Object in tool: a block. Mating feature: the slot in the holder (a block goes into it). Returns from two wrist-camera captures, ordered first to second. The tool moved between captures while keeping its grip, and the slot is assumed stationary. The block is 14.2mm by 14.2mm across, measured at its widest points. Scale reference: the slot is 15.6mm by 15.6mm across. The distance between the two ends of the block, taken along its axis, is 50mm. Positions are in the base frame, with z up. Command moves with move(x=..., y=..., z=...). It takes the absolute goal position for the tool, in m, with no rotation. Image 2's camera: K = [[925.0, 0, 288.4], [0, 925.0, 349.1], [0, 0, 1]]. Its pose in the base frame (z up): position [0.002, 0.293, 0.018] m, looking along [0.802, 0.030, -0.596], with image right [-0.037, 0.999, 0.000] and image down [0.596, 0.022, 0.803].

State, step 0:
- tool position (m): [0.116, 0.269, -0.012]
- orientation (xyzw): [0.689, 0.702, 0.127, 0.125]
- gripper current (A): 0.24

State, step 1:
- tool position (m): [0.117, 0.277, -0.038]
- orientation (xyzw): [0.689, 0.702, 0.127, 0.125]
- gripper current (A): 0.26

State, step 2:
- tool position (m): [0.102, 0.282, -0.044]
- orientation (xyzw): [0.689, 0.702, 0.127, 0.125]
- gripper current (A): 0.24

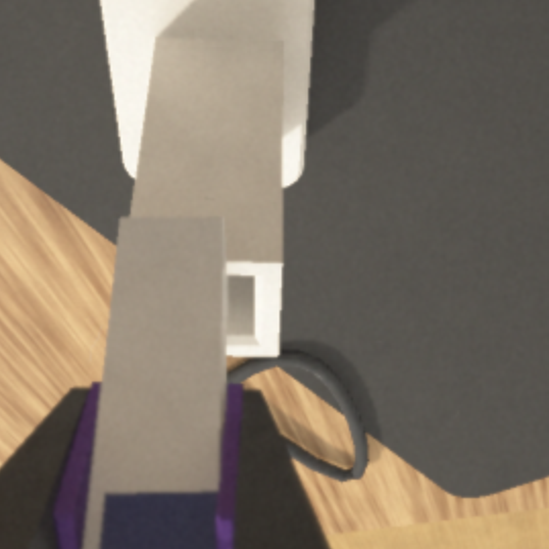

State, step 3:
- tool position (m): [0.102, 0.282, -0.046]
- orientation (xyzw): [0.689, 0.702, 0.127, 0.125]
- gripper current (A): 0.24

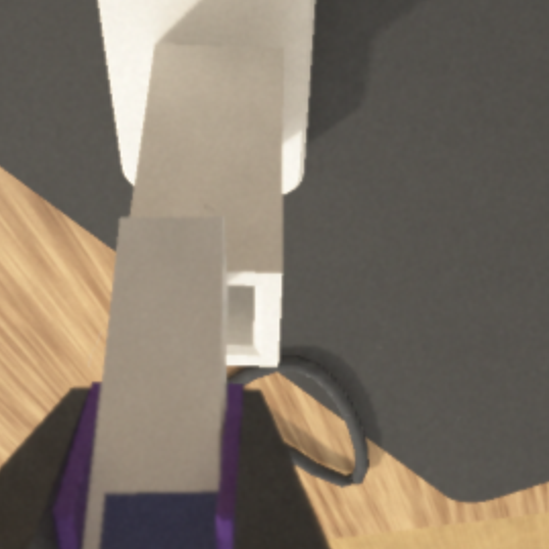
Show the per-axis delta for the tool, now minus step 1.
[-0.015, 0.005, -0.008]
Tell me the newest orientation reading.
[0.689, 0.702, 0.127, 0.125]
